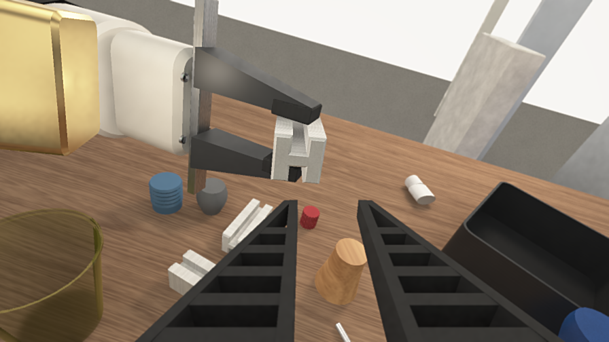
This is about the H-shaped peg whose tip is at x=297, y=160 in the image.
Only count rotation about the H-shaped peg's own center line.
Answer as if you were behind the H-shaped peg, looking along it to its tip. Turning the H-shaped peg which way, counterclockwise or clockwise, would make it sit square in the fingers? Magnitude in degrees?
Counterclockwise, 5°
